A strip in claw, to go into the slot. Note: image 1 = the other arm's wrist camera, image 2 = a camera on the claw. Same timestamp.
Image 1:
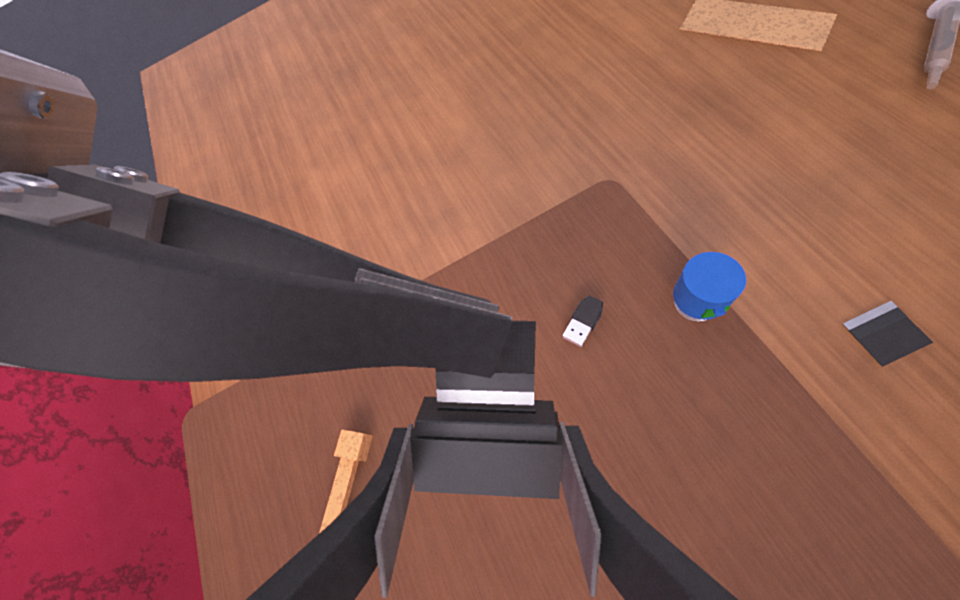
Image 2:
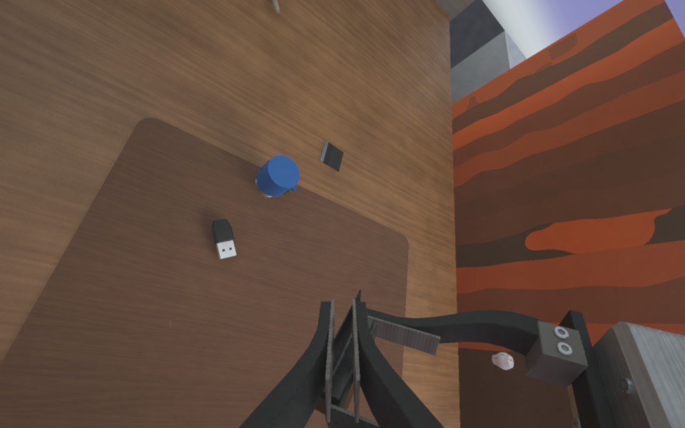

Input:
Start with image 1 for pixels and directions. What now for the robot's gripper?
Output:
It's lined up and straight, so slide it straight in.
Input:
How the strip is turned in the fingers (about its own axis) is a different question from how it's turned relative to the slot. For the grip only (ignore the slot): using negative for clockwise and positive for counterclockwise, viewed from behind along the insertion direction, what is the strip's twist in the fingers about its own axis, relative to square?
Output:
-25°
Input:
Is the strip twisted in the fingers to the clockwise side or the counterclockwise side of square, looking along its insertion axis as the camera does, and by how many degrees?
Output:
the clockwise side, 25 degrees
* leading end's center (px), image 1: (485, 402)
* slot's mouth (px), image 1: (486, 410)
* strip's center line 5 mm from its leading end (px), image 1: (484, 387)
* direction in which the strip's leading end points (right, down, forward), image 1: [0.02, 0.94, 0.35]
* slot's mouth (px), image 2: (346, 349)
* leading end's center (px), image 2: (345, 346)
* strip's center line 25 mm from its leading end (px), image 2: (346, 316)
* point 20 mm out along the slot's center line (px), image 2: (346, 325)
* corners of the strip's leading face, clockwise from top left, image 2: (356, 321), (358, 322), (333, 376), (331, 375)
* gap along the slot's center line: 2.6 mm
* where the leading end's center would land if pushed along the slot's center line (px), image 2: (345, 349)
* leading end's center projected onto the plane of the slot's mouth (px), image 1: (485, 409)
